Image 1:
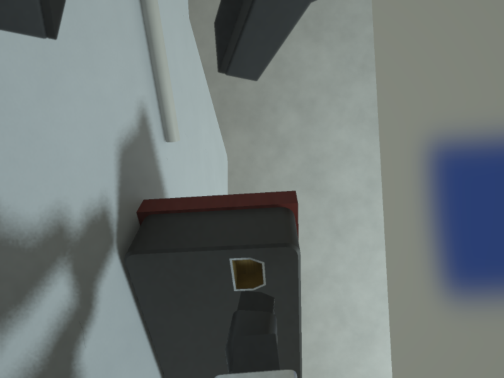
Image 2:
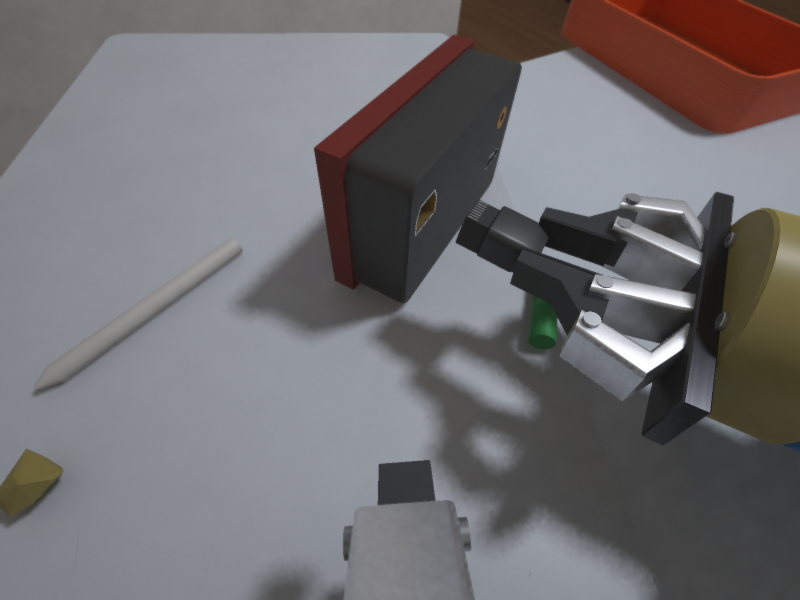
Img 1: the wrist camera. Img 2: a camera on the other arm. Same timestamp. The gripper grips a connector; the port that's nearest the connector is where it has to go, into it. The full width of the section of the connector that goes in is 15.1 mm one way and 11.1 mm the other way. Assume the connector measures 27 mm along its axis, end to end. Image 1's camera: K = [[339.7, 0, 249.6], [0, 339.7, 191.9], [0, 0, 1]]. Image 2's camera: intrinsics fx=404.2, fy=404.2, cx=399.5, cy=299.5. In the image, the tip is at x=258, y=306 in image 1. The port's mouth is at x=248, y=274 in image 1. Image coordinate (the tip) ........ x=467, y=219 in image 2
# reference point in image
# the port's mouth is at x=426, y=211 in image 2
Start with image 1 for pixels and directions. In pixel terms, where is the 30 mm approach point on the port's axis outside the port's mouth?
x=245, y=342
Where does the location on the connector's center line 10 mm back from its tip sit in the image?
x=255, y=331
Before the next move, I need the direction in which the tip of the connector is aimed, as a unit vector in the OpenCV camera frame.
[0.14, -0.50, 0.85]
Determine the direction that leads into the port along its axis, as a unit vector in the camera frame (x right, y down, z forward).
[0.03, -0.50, 0.87]
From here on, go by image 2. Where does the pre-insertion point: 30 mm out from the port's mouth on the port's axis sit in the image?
x=501, y=241
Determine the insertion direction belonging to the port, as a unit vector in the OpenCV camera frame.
[-0.87, -0.42, 0.27]
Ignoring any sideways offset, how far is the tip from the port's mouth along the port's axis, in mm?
16.3 mm
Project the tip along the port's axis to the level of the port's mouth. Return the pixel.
x=427, y=202
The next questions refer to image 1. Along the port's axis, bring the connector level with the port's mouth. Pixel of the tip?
x=259, y=273
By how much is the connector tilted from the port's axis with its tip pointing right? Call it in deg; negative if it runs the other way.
7
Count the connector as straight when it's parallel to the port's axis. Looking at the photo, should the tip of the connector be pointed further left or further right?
It should be pointed further left.
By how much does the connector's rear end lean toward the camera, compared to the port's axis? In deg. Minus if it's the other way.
-1
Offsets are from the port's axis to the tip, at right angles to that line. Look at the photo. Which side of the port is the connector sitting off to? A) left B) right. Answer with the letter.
B
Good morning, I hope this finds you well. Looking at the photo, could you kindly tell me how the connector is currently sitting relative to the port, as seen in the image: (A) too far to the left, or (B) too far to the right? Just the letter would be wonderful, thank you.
B
